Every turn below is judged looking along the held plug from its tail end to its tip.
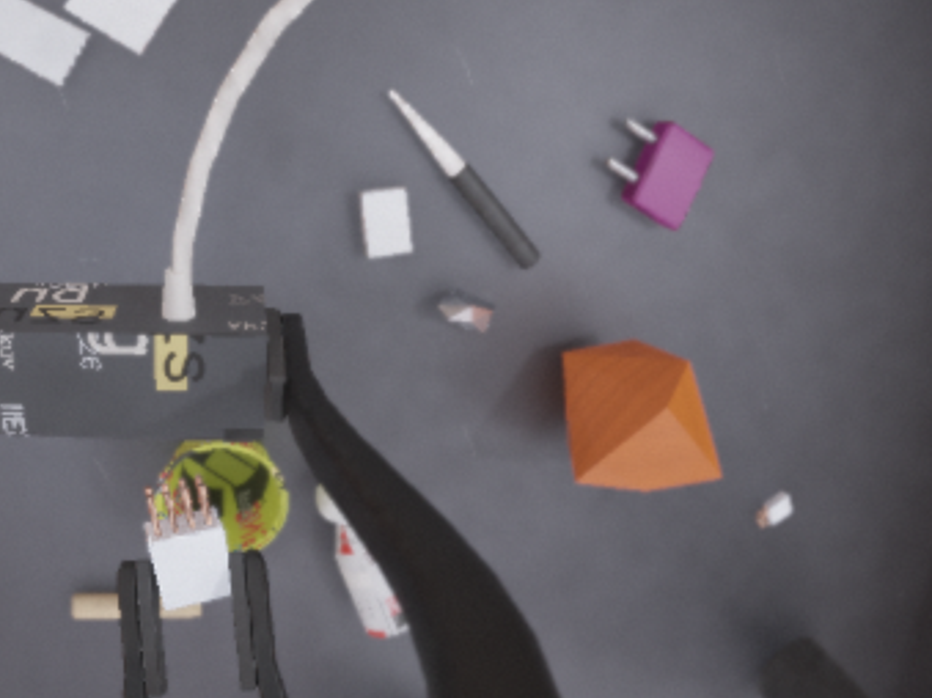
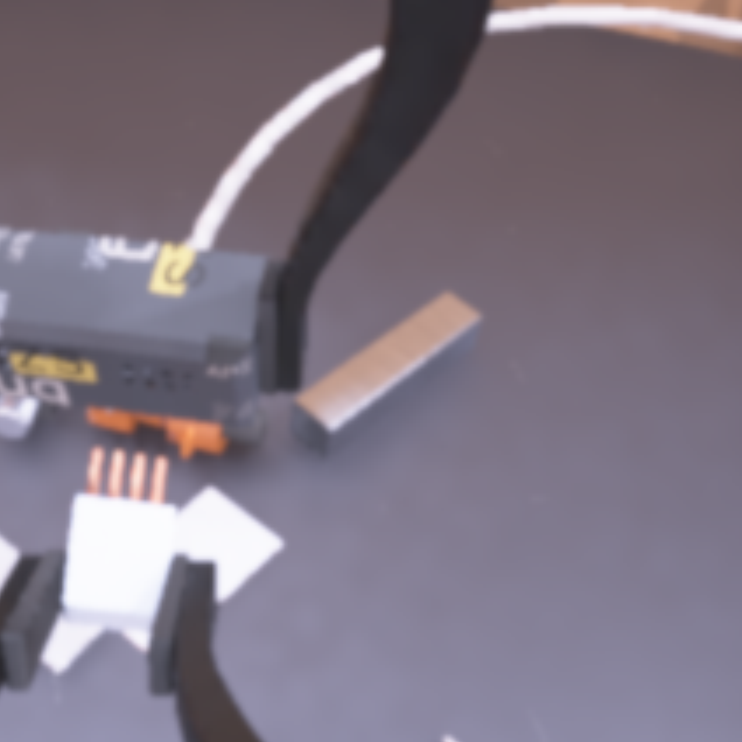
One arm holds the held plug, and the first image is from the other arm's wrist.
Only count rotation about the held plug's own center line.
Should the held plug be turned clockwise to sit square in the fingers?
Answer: No
